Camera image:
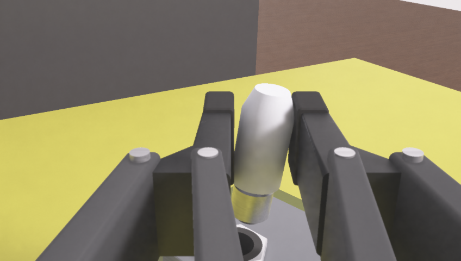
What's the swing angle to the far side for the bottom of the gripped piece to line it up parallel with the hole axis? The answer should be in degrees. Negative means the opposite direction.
0
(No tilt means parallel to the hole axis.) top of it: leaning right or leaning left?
right
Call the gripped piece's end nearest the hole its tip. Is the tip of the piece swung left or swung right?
It's swung left.
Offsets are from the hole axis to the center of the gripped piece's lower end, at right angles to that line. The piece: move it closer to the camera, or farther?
Closer
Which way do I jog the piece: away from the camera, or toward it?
toward
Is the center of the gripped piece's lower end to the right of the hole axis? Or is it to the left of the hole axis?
Right
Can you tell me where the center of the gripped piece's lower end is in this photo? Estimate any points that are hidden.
[248, 216]
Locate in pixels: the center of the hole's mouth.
[234, 243]
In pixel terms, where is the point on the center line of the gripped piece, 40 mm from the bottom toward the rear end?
[269, 106]
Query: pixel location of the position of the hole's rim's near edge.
[233, 256]
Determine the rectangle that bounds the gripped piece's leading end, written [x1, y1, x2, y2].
[234, 208, 262, 224]
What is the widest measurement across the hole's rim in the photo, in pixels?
40 px
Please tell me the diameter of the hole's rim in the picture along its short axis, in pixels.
25 px
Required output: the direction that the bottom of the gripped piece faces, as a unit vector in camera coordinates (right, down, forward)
[-0.14, 0.90, 0.41]
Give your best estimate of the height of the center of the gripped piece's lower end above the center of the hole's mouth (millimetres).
11.0 mm
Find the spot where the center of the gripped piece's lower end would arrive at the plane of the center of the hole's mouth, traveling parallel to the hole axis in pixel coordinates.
[247, 242]
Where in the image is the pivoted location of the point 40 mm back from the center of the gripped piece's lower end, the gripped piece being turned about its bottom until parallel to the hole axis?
[254, 104]
